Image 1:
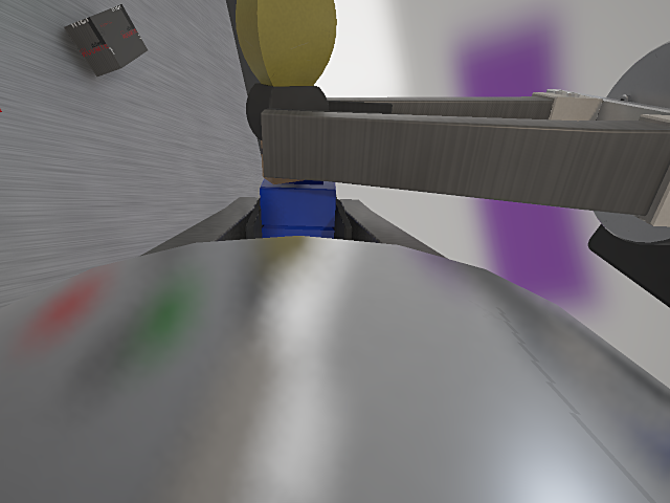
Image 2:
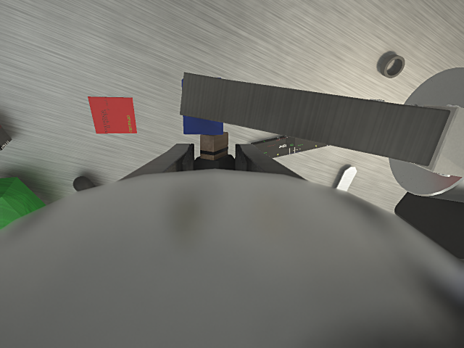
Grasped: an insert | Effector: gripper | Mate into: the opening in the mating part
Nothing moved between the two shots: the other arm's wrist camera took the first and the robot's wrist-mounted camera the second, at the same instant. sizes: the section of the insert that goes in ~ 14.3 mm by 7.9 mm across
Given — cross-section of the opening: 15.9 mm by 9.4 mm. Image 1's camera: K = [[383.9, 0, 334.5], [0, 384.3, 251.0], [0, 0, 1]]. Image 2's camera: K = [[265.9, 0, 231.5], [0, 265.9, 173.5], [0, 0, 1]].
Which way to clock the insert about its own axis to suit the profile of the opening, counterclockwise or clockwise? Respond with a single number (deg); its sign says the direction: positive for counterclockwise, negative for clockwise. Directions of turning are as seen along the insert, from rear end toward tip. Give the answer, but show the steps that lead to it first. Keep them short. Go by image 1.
Across its tip, its midline runs from [268, 181] to [307, 175]
Matched to the opening, that would run from [266, 177] to [309, 179]
So it's rolled about 31° counterclockwise
So: -31

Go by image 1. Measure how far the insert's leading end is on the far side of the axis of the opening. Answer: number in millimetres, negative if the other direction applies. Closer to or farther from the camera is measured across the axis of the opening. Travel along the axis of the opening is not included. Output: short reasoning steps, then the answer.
Image 1: tip at [288, 178], opening at [299, 179]
Image 2: tip at [214, 133], opening at [204, 130]
Let g be the gap along the axis, d the offset away from image 1's camera, and s the offset to the right in image 1
s ≈ -3.6 mm
In image 1 it looks 0.3 mm out along the axis: 0.95 g + 0.3 d = 0.3
In image 2 it looks 5.0 mm across the axis (right is positive): -0.99 d - 0.11 s = 5.0
Solving: g = 1.8 mm, d = -4.7 mm
So: -4.7

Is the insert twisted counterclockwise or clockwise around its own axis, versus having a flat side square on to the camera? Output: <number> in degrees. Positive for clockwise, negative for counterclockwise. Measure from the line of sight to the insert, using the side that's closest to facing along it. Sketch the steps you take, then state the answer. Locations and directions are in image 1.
Across its tip, its midline runs from [268, 181] to [307, 175]
Square to the camera, that would run from [266, 178] to [309, 178]
So it's rolled about 26° counterclockwise
So: -26

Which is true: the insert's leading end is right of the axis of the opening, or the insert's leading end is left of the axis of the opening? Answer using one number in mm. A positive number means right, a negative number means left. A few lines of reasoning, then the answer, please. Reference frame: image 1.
Tip at [288, 178], opening at [299, 179]
Gap along the axis ≈ 1.8 mm
Pushed straight in, it lands at [288, 184]
Its miss has a component of 11.1 px left
Scale that way ≈ 3.09 px/mm
Offset = 11.1 / 3.09 = 3.6 mm
So: -3.6

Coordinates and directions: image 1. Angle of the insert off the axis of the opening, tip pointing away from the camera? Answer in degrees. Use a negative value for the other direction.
0

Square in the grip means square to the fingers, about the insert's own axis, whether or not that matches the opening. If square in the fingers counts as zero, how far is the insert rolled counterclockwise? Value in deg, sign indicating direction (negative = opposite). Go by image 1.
31
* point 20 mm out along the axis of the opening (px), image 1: [299, 116]
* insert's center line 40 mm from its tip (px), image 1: [286, 34]
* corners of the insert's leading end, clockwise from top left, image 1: [263, 178], [301, 172], [312, 179], [273, 184]
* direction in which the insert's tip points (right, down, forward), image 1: [-0.04, 0.88, 0.46]
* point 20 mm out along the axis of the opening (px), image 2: [204, 169]
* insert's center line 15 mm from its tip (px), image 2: [214, 162]
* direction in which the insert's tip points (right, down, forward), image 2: [0.02, -0.95, -0.31]
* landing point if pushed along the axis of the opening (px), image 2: [214, 129]
